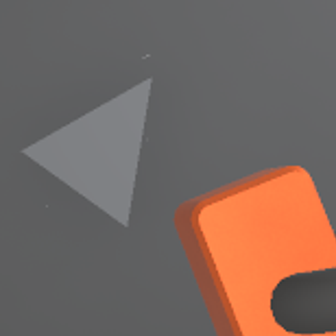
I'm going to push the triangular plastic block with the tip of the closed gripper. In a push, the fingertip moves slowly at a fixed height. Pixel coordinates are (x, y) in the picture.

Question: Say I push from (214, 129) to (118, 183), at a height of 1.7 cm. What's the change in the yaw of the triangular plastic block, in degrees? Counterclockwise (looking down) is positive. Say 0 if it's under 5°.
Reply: -20
